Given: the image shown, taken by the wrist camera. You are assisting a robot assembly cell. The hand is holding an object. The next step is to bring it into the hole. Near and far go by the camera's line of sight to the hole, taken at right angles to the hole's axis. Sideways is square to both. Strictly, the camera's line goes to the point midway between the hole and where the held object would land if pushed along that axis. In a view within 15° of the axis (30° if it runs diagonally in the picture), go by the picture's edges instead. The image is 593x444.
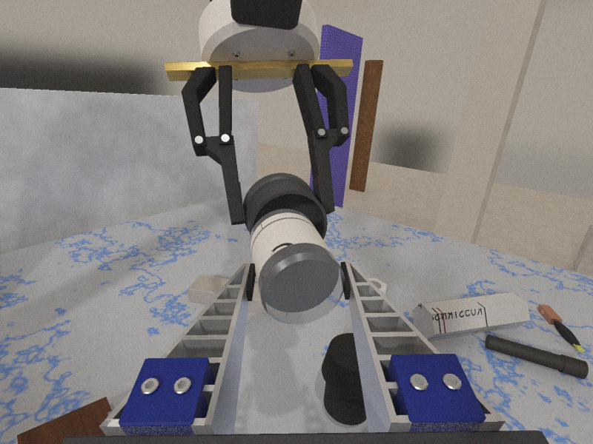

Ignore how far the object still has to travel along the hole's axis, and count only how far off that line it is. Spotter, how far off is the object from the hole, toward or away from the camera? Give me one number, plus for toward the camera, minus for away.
+4.8 mm
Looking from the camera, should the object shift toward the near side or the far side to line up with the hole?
Far side
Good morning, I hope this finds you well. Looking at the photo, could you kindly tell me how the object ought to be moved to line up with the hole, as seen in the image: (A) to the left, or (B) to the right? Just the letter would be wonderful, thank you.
B
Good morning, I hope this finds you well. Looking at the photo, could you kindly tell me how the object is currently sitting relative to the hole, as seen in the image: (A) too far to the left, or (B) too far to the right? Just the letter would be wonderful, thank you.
A
